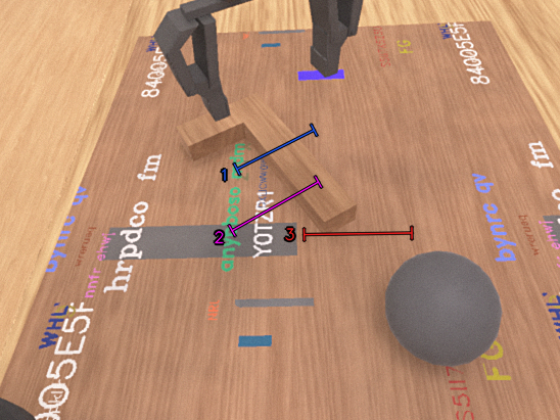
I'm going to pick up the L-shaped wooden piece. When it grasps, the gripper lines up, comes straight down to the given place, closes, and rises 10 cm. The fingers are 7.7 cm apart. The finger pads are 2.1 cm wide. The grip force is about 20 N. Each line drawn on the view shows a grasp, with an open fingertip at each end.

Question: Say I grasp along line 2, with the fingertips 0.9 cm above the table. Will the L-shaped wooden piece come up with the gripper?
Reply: No.
